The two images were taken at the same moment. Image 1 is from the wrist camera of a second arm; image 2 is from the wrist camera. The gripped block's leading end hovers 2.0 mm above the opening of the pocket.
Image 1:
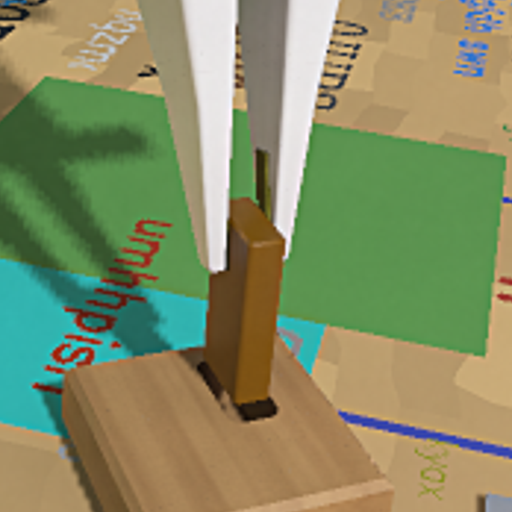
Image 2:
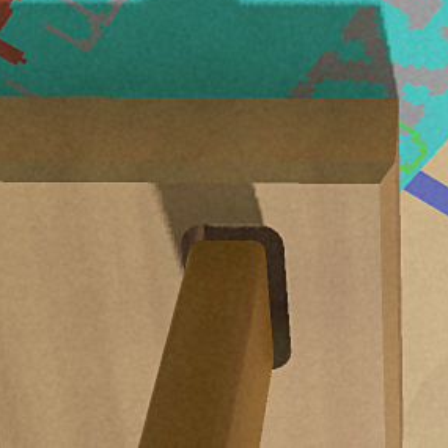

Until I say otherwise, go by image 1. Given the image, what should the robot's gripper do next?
It's lined up and straight, so push it straight in.
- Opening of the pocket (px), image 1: (237, 388)
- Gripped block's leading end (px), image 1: (234, 377)
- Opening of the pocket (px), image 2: (237, 299)
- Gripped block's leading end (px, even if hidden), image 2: (233, 302)
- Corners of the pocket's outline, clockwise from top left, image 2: (178, 223), (282, 224), (292, 370), (196, 369)
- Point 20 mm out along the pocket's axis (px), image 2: (212, 424)
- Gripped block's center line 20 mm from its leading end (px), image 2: (207, 428)
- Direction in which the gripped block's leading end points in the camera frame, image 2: [0.00, -0.50, 0.87]
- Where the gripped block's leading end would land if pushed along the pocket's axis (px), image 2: (236, 290)
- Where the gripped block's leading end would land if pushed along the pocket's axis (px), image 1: (234, 384)

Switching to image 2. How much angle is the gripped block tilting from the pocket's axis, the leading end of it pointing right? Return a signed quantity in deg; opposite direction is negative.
0.1
